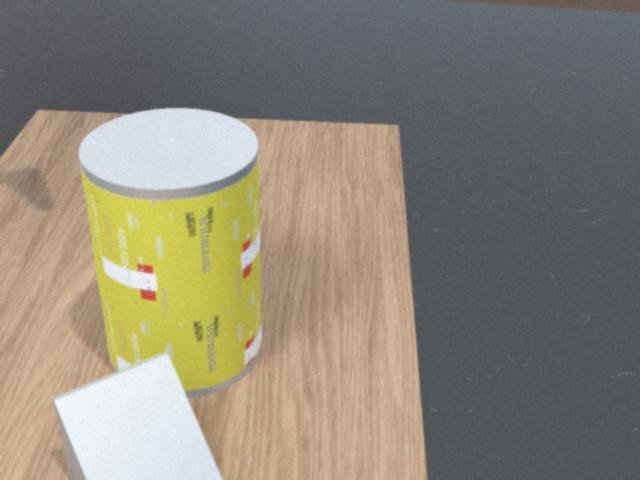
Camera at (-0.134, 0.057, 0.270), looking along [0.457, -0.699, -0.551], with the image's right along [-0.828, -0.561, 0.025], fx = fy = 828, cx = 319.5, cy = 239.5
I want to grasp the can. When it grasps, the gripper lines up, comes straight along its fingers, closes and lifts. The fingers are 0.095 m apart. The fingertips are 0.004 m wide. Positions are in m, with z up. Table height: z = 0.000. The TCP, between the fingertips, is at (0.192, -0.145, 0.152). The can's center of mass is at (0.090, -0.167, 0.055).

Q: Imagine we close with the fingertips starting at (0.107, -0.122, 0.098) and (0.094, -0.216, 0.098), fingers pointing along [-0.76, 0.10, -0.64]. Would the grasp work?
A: Yes
